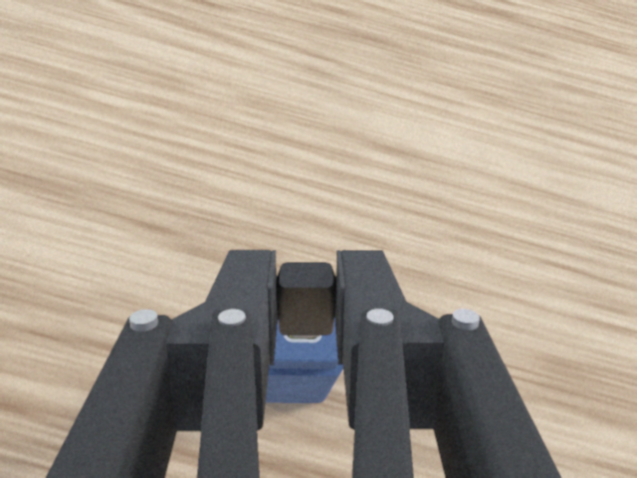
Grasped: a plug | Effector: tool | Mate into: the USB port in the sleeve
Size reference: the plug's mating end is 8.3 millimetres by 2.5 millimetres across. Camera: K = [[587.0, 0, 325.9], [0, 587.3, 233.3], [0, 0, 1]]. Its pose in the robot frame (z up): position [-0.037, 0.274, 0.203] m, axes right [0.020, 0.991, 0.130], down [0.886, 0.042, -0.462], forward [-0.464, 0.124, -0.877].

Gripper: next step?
Swing the plug's top 7 degrees to the right and 2 degrees nearer to the camera, pivoting on its leading end. Move the plug 0.9 mm to the left and 2.8 mm further from the camera. Then push it straight in.
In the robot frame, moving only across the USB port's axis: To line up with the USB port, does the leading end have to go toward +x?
no
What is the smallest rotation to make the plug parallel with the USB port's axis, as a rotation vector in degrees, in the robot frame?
[-6, 4, 0]
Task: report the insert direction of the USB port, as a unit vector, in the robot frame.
[0.00, 0.00, -1.00]
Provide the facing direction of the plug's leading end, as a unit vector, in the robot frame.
[0.07, 0.10, -0.99]
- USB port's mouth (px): (302, 333)
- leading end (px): (306, 333)
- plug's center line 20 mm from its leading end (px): (306, 300)
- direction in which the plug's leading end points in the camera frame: [-0.03, 0.52, 0.85]
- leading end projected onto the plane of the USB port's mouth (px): (302, 343)
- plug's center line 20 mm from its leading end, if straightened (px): (314, 306)
